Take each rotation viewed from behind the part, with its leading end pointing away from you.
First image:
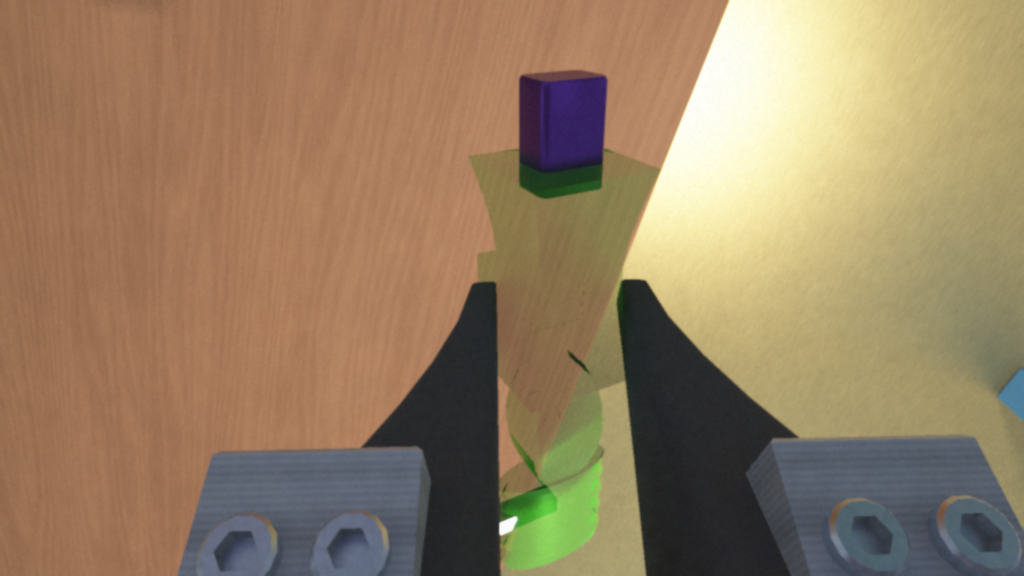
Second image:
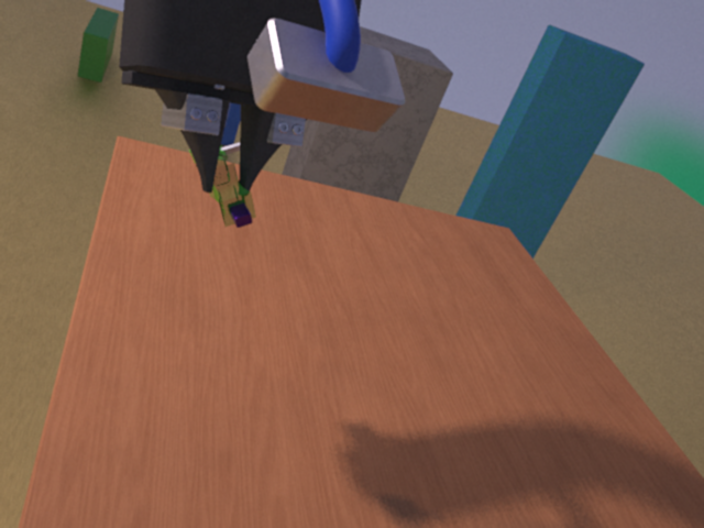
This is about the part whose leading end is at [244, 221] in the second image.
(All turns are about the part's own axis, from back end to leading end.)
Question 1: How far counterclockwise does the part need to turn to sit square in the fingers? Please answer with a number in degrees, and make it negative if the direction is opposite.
+27
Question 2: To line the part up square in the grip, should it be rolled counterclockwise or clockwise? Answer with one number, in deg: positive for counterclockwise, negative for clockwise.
+27
